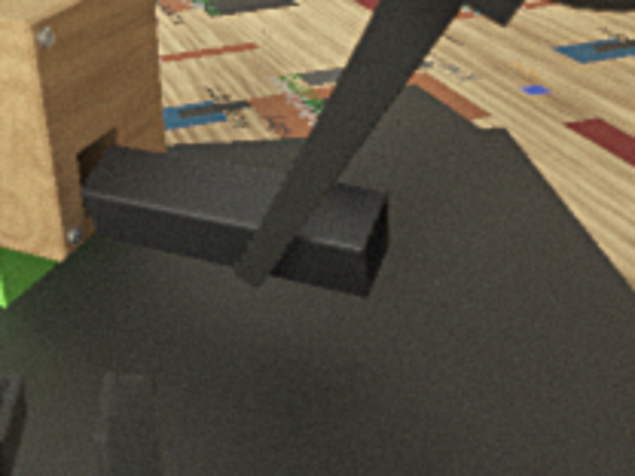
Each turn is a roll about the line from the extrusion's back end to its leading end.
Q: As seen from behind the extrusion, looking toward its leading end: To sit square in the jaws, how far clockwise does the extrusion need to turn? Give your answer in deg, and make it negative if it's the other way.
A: 11

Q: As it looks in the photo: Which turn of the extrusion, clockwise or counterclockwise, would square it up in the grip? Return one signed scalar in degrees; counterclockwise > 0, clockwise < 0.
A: -11
